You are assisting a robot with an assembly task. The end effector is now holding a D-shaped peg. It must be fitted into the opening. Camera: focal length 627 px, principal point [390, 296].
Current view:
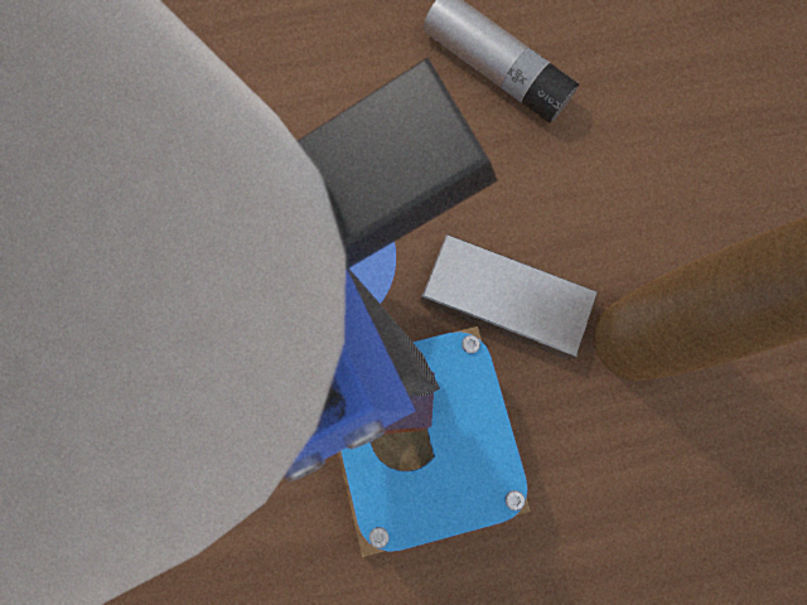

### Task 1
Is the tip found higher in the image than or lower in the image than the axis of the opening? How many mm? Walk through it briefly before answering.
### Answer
Tip at [415, 398], opening at [405, 434]
Gap along the axis ≈ 3.3 mm
Pushed straight in, it lands at [414, 398]
Its miss has a component of 35.2 px toward the top of the picture
Scale that way ≈ 3.12 px/mm
Offset = 35.2 / 3.12 = 11.3 mm
So: 11.3 mm higher
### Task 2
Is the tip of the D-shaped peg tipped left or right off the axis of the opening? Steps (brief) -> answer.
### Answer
Tip at [415, 398]
10 mm back along its center line: [407, 397]
If it were straight, that would be at [417, 396]
The difference has a component of 10.0 px left
At about 3.25 px/mm, that's 10.0 / 3.25 = 3.1 mm
Its back end leans asin(3.1 / 10) = 18° that way, so its tip points right
So: right
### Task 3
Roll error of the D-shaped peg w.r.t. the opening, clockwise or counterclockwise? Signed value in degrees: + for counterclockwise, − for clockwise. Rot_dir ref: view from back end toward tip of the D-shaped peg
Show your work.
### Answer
Across its tip, its midline runs from [413, 430] to [417, 366]
Matched to the opening, that would run from [423, 429] to [407, 367]
So it's rolled about 19° clockwise
So: -19
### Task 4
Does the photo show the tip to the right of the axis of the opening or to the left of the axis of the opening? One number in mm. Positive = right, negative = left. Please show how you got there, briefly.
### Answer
Tip at [415, 398], opening at [405, 434]
Gap along the axis ≈ 3.3 mm
Pushed straight in, it lands at [414, 398]
Its miss has a component of 9.4 px right
Scale that way ≈ 3.06 px/mm
Offset = 9.4 / 3.06 = 3.1 mm
So: 3.1
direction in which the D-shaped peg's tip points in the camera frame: [0.29, 0.18, 0.94]
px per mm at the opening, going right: 3.1
